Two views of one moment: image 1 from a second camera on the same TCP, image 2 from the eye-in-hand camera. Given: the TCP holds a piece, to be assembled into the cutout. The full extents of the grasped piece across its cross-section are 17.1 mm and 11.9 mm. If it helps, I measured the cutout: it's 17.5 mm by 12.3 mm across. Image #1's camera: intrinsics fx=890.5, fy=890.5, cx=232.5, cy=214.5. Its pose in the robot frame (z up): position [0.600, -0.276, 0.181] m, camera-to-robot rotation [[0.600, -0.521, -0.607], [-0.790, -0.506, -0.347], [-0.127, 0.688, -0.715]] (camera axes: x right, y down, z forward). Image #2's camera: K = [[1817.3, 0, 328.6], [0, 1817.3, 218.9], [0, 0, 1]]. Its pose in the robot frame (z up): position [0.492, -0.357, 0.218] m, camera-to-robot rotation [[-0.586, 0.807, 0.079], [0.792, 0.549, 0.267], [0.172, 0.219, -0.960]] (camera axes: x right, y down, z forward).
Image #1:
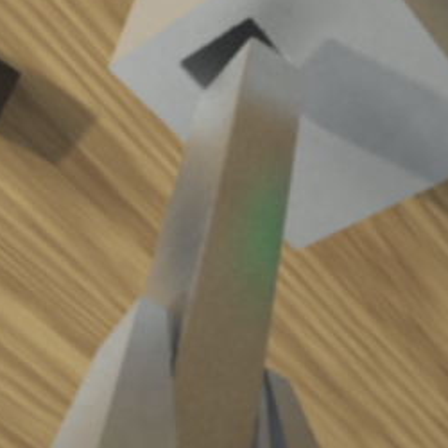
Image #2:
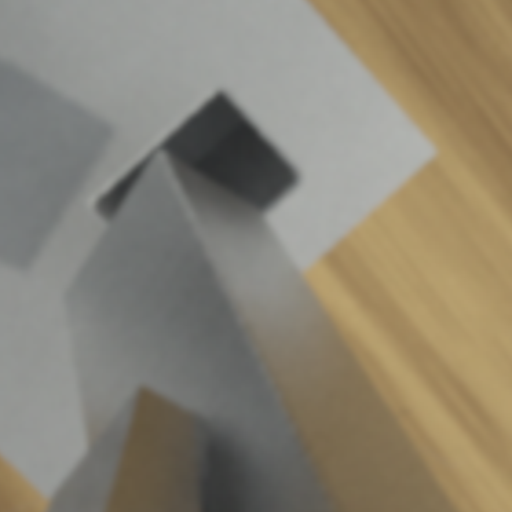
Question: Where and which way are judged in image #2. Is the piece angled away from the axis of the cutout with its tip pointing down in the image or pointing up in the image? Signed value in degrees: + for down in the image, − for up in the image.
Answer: -1

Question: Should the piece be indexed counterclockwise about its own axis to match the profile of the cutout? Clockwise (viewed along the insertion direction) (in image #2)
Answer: No
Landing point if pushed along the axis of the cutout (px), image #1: (258, 50)
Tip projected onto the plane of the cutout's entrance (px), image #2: (152, 228)
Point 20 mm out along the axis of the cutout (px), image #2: (219, 237)
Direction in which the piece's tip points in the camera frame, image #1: [0.14, -0.68, 0.72]
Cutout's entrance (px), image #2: (196, 192)
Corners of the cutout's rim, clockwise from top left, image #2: (89, 206), (220, 88), (301, 178), (172, 293)
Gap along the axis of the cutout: 11.0 mm
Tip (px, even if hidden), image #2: (161, 254)
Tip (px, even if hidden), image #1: (252, 84)
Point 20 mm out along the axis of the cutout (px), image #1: (220, 129)
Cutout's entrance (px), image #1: (234, 64)

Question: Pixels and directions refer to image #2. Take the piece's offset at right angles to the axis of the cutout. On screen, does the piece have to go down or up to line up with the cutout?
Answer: Up

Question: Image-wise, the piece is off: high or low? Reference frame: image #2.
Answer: Low
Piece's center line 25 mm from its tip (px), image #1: (232, 175)

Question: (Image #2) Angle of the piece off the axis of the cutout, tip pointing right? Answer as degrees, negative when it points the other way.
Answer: -1

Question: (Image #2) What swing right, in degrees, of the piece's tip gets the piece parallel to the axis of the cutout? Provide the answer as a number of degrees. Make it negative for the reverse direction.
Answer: 1
